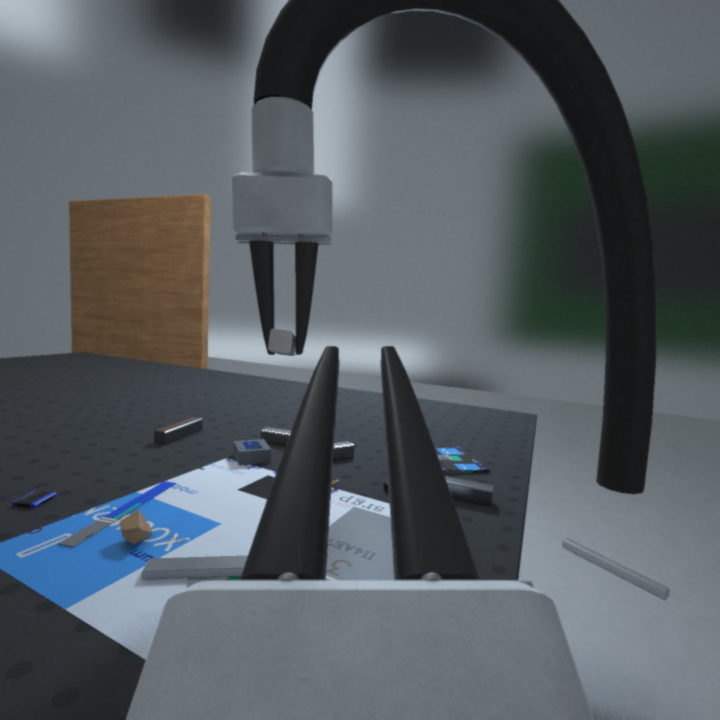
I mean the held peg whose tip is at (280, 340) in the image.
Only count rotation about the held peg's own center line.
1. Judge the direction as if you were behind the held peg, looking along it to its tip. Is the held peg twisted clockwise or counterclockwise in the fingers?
counterclockwise
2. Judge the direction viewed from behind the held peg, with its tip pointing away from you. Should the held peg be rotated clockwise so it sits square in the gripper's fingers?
yes
